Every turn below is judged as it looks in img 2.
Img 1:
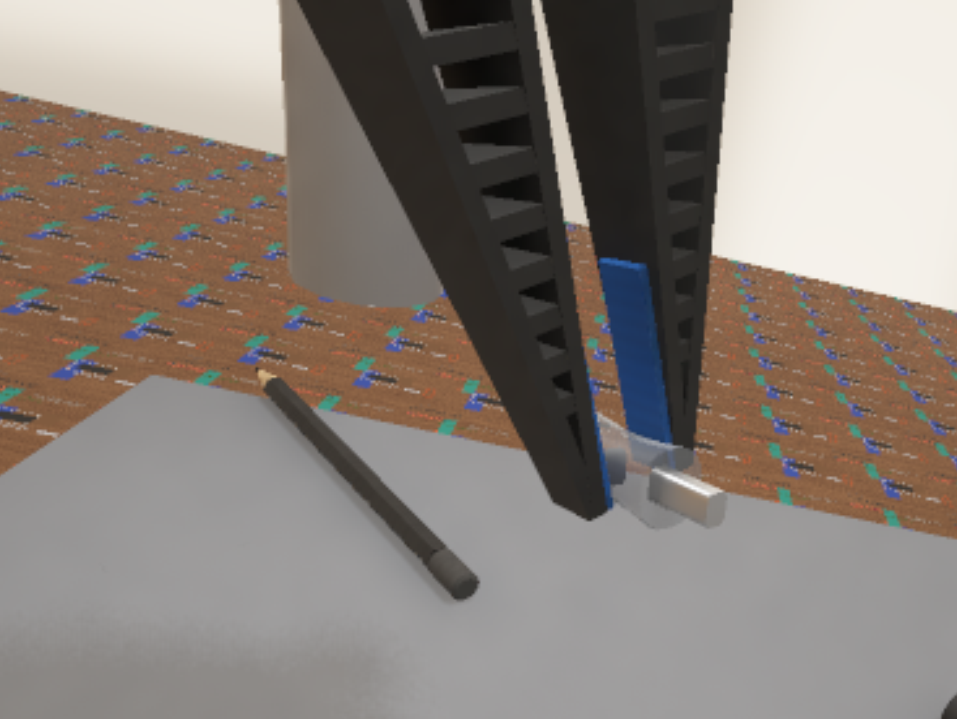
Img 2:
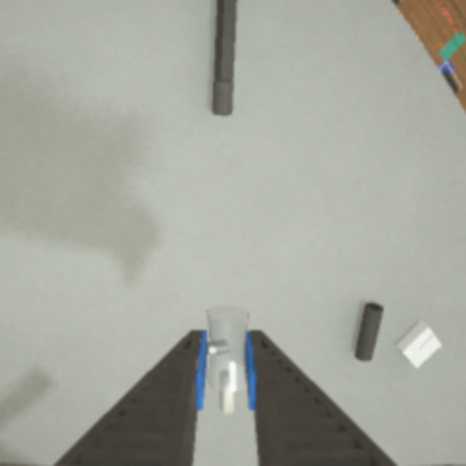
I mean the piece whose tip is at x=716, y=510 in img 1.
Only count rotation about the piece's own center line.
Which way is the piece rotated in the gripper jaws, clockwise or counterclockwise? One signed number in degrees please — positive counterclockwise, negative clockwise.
+16.7
